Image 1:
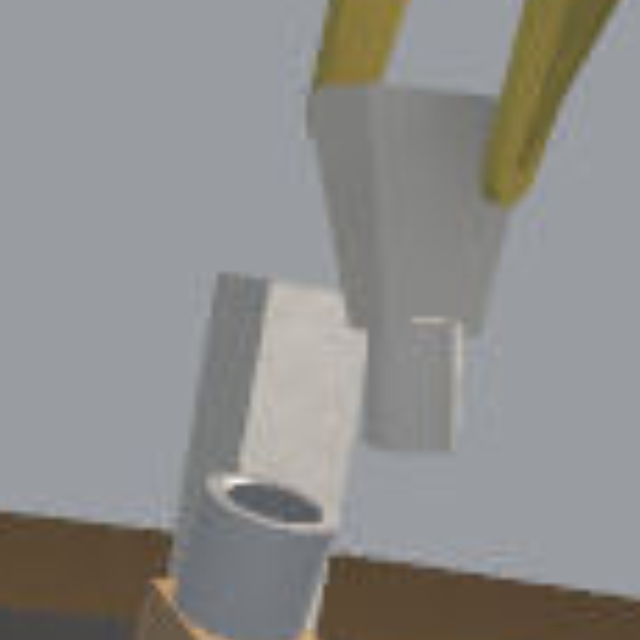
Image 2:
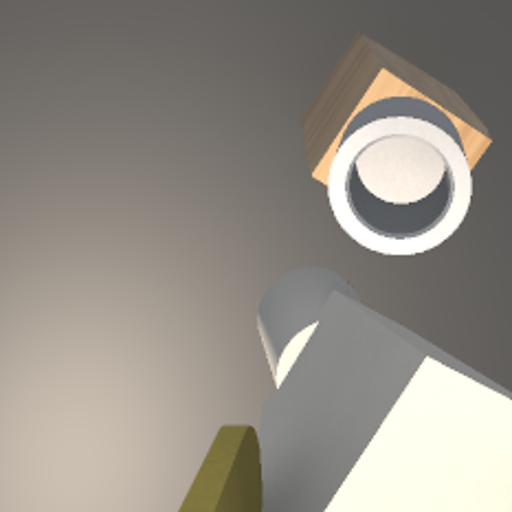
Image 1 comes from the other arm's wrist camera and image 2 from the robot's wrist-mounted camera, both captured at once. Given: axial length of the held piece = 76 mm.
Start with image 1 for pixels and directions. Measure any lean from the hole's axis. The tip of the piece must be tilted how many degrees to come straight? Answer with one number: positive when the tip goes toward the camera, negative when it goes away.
-5°

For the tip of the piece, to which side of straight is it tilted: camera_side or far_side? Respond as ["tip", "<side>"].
["tip", "camera_side"]

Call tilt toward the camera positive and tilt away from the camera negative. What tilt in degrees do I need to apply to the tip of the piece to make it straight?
-5°

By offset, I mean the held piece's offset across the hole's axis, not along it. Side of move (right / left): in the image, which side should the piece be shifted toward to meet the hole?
Left

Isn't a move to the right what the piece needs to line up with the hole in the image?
No

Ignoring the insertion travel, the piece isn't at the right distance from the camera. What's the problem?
It's too far from the camera.

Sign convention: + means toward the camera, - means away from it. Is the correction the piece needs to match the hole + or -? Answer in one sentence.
The correction is +.

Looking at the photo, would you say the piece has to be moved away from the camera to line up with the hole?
No

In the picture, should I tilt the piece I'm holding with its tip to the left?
Yes

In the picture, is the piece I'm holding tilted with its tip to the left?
No

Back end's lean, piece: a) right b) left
b
